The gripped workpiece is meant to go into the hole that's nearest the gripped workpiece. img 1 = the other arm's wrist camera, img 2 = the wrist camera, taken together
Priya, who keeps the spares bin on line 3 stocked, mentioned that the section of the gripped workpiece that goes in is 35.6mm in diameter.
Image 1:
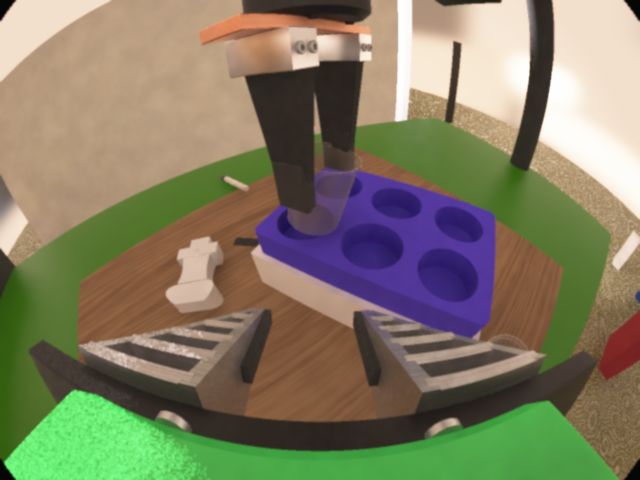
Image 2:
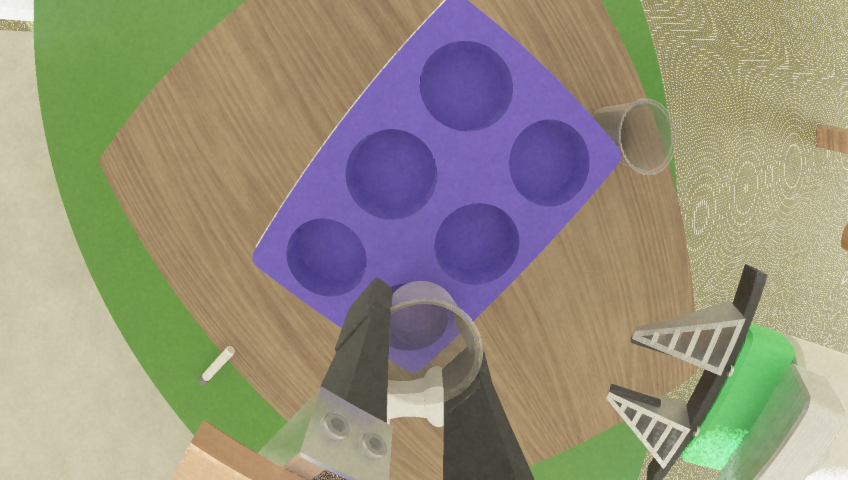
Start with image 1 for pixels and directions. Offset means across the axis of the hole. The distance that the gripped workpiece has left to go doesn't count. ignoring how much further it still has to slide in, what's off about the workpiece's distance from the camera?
it's too close
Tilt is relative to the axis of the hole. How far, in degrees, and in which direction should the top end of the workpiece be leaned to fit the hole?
13° to the left
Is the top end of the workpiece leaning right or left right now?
Right
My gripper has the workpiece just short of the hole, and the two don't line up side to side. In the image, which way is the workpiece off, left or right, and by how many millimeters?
Right, 6.1 mm
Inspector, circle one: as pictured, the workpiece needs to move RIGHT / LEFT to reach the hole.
Left
